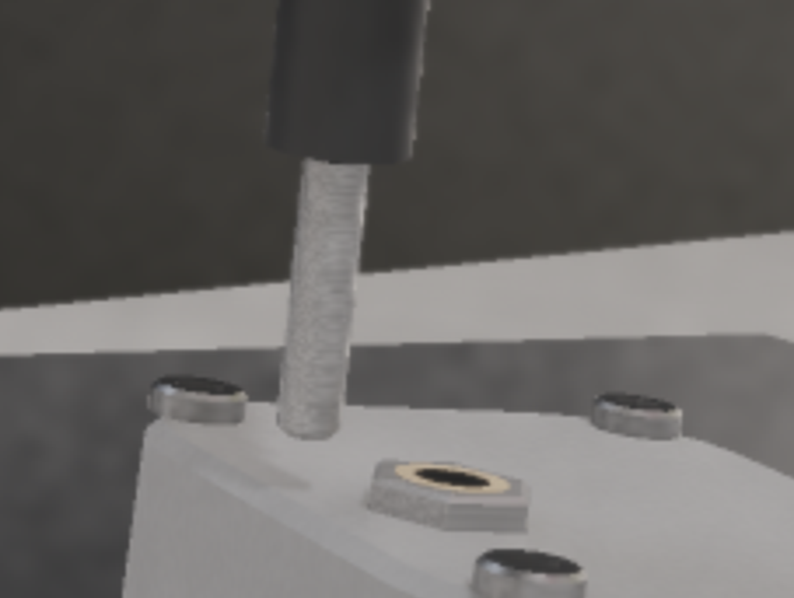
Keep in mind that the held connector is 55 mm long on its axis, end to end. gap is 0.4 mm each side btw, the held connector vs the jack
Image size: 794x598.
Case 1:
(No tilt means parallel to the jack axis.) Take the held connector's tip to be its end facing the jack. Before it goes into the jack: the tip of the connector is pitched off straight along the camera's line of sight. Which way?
Away from the lens

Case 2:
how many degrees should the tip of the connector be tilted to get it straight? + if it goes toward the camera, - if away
+5°

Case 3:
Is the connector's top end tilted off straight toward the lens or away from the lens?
Toward the lens, 5 degrees.

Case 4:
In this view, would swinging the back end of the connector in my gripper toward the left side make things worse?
Yes

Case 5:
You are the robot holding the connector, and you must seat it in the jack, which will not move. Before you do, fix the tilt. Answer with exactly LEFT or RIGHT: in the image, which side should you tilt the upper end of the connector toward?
RIGHT

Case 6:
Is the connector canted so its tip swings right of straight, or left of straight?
Right

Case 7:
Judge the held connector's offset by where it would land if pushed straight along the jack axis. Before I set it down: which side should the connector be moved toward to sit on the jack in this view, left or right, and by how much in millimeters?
Right, 9 millimeters
